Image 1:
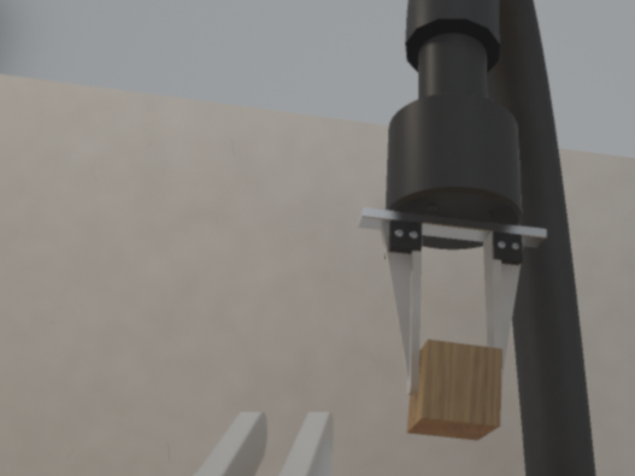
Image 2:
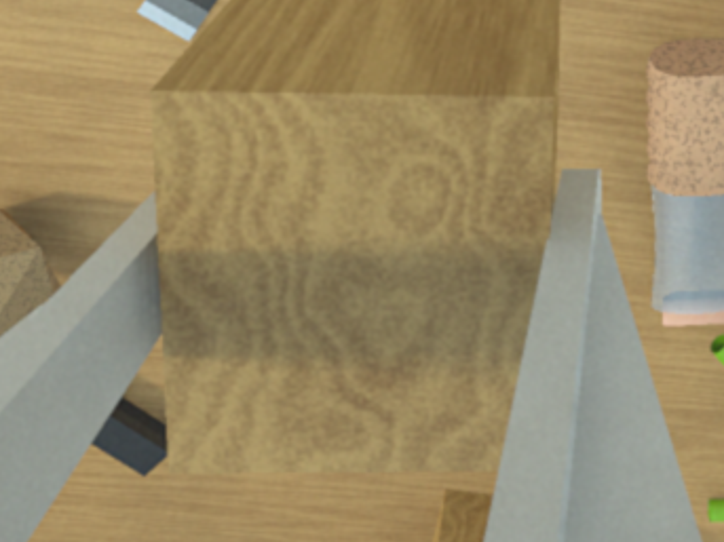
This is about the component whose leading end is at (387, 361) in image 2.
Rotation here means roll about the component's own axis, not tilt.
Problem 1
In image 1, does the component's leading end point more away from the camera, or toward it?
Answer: Toward
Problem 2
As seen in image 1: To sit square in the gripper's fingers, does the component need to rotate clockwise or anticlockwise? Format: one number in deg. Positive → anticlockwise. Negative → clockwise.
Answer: 4
